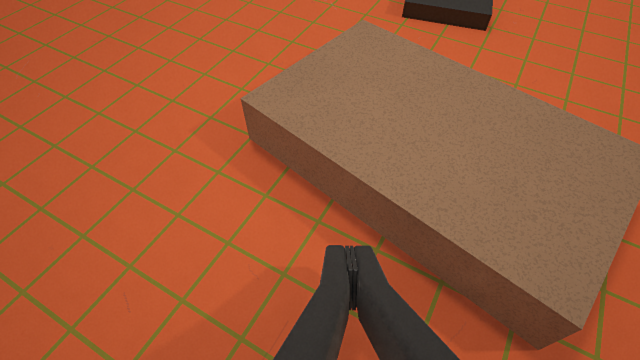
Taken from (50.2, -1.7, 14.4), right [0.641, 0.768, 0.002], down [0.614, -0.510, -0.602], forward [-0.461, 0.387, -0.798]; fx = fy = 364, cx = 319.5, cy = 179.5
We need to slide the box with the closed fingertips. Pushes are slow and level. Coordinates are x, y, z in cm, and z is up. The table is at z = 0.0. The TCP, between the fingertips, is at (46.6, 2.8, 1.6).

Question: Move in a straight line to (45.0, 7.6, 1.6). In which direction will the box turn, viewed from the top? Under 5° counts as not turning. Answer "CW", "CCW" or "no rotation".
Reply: no rotation

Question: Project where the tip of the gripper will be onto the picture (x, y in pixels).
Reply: (406, 173)

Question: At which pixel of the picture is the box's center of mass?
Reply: (429, 145)

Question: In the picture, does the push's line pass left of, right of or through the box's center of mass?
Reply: Through it
